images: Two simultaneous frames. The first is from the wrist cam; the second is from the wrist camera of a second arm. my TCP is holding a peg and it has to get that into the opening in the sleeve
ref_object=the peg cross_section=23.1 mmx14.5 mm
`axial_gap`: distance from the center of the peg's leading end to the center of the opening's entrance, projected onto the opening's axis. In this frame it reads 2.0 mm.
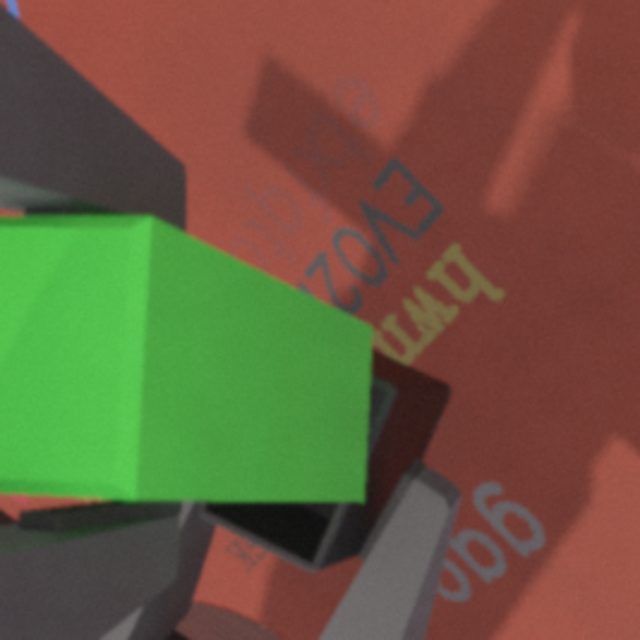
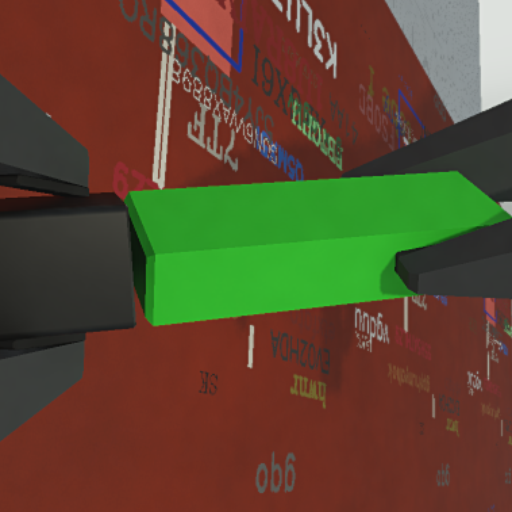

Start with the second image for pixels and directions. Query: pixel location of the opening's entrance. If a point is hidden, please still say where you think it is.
(125, 254)

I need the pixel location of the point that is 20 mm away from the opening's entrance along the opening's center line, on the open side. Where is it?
(239, 246)

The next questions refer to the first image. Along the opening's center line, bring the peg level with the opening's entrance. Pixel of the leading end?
(322, 412)

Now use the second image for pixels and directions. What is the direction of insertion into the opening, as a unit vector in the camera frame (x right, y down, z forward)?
[-0.97, 0.08, -0.21]

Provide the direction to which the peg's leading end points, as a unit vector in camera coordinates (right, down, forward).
[-0.95, 0.09, -0.30]

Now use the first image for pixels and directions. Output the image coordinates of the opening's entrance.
(294, 451)

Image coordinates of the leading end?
(317, 412)

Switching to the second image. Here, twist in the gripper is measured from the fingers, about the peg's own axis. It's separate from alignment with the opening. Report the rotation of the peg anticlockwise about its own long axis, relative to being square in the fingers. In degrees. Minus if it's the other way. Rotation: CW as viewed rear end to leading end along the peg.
0

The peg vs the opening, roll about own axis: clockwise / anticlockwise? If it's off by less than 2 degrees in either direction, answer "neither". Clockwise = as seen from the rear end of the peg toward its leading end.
anticlockwise

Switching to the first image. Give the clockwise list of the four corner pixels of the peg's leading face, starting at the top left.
(278, 334), (365, 336), (357, 492), (270, 488)

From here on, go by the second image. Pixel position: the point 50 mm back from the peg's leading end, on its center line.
(382, 235)

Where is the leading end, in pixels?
(133, 256)

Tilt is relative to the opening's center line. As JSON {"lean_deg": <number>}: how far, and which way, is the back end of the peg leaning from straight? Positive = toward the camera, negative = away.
{"lean_deg": -5}

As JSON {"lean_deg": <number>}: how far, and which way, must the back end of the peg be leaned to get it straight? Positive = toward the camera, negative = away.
{"lean_deg": 5}

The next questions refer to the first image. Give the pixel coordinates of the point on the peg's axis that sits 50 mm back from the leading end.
(168, 379)

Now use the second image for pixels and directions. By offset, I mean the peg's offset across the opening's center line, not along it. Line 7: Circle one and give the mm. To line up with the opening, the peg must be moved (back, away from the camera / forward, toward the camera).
Forward, toward the camera, 7 mm

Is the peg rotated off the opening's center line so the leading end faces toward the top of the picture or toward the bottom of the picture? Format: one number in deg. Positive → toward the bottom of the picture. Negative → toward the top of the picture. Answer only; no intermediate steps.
1

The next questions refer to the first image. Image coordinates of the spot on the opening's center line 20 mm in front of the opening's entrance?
(237, 458)

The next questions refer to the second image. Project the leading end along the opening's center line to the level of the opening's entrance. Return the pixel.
(122, 257)

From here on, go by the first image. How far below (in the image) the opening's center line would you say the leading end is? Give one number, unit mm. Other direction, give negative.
-5

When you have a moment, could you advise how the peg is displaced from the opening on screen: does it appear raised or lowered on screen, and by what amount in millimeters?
Raised, 5 mm
